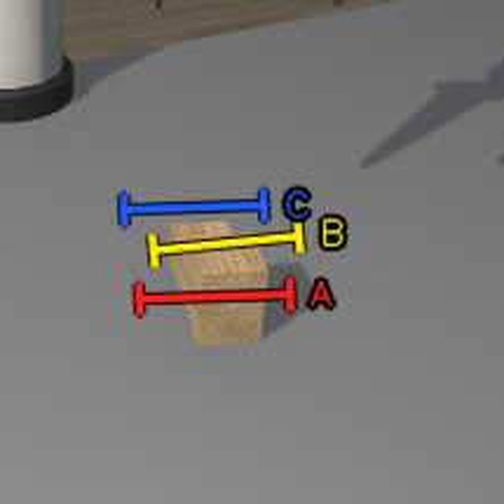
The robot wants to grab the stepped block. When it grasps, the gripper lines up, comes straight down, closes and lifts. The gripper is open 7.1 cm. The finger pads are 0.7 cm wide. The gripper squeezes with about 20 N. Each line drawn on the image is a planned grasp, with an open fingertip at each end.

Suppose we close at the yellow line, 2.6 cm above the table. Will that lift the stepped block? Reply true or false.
false
